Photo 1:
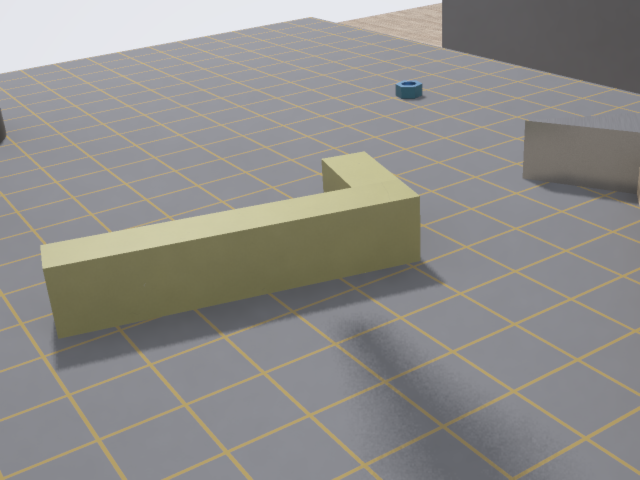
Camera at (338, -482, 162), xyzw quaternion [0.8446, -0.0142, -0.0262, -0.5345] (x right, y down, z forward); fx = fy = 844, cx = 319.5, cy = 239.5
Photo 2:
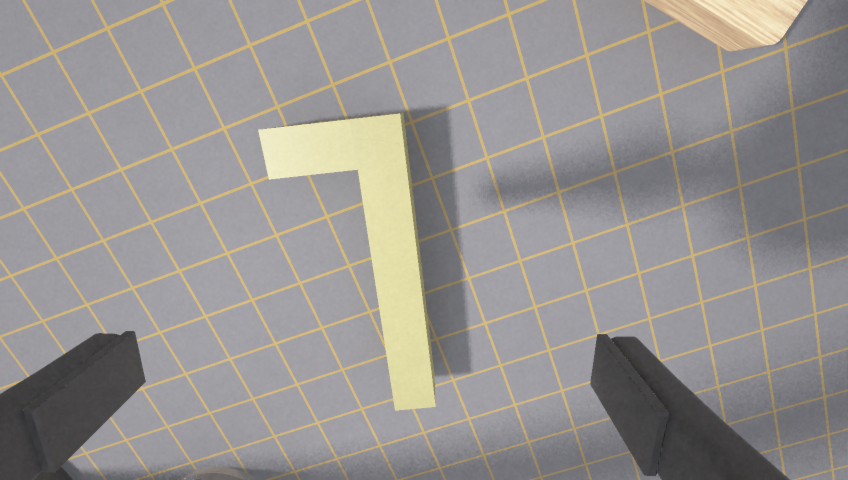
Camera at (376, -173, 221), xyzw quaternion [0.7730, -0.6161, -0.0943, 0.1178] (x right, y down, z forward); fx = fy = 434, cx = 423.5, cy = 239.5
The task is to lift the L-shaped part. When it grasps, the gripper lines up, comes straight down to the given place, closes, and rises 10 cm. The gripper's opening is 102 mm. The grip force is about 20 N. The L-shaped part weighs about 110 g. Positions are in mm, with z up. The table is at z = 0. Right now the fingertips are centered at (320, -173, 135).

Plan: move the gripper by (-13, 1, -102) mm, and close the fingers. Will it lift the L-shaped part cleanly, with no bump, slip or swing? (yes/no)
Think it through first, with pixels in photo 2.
Open fingertips: (276, 256) and (498, 258)
Their height above the table: 33 mm
Way in: clear.
Between the pads: nothing. They close 3 mm short of it.
Answer: no
